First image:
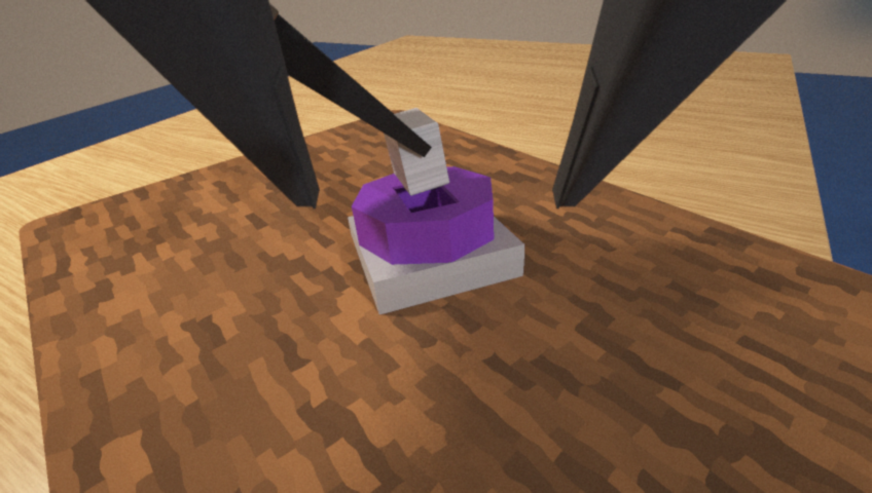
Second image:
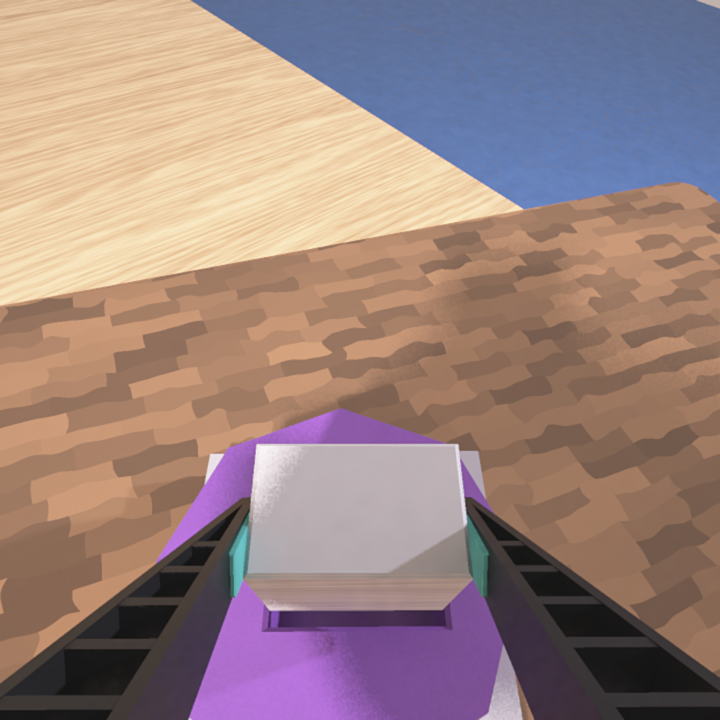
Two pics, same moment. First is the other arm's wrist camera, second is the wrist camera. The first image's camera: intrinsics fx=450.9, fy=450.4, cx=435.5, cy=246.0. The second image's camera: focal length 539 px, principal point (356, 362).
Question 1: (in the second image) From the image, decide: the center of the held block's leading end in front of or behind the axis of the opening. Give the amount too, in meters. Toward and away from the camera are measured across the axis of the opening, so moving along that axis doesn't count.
in front, 0.001 m
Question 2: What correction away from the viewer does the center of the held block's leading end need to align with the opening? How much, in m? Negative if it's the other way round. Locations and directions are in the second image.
0.001
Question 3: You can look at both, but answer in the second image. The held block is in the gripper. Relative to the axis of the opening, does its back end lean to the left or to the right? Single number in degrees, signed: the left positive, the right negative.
-1
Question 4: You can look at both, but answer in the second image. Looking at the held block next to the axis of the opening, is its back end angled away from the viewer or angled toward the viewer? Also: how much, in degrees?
toward, 7 deg
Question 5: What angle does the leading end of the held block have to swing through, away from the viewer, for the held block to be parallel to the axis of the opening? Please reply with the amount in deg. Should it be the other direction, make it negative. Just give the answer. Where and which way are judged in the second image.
-7
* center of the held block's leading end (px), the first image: (420, 178)
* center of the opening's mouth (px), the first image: (424, 194)
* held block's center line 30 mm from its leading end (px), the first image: (410, 132)
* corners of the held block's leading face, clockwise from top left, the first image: (395, 174), (428, 163), (447, 183), (411, 195)
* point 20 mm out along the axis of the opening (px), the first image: (421, 164)
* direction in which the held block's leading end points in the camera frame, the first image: [0.19, 0.82, 0.54]
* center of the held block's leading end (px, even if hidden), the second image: (356, 554)
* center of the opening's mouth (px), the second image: (356, 564)
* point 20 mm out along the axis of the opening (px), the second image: (355, 534)
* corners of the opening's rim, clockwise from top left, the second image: (277, 512), (435, 510), (446, 624), (266, 626)
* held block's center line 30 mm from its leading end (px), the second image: (357, 518)
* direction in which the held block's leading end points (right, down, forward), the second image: [-0.01, 0.53, 0.85]
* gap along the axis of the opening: 0.011 m
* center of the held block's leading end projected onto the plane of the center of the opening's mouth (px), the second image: (356, 569)
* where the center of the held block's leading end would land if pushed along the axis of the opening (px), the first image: (422, 194)
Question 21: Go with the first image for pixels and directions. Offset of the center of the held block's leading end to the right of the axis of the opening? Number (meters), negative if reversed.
-0.001
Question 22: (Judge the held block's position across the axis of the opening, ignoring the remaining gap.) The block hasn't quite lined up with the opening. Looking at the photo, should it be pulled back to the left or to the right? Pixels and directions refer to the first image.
It should be pulled back to the right.
